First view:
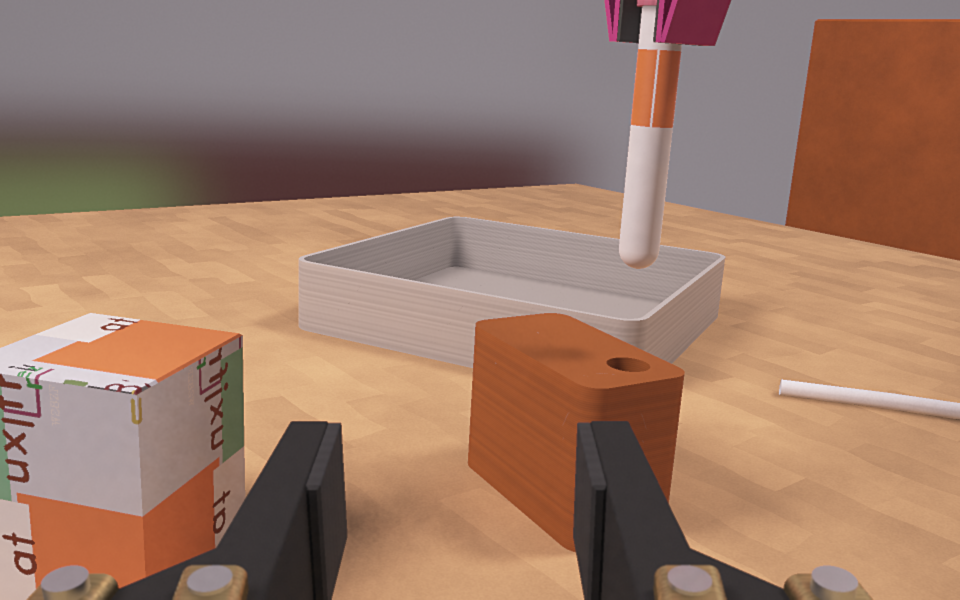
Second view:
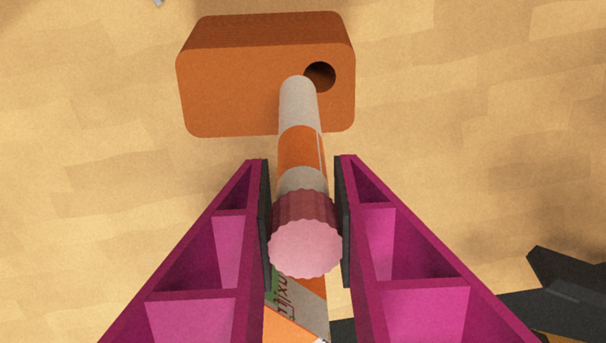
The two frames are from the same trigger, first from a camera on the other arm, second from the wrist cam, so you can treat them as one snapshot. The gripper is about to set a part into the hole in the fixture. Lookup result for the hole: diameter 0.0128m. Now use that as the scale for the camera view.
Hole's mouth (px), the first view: (628, 364)
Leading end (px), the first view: (637, 268)
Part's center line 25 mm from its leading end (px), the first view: (645, 183)
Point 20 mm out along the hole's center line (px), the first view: (635, 298)
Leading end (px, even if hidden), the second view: (297, 87)
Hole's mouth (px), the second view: (319, 77)
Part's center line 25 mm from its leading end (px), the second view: (299, 119)
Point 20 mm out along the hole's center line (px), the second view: (322, 97)
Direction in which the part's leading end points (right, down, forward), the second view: [-0.03, -0.51, 0.86]
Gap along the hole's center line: 27 mm
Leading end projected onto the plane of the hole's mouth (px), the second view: (296, 60)
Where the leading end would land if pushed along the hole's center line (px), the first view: (628, 353)

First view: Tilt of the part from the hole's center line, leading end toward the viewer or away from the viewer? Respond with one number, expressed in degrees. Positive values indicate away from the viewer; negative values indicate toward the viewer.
0

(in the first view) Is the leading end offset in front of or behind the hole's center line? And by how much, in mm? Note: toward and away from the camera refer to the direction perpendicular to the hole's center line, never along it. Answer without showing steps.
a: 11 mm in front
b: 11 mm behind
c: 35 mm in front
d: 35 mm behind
b
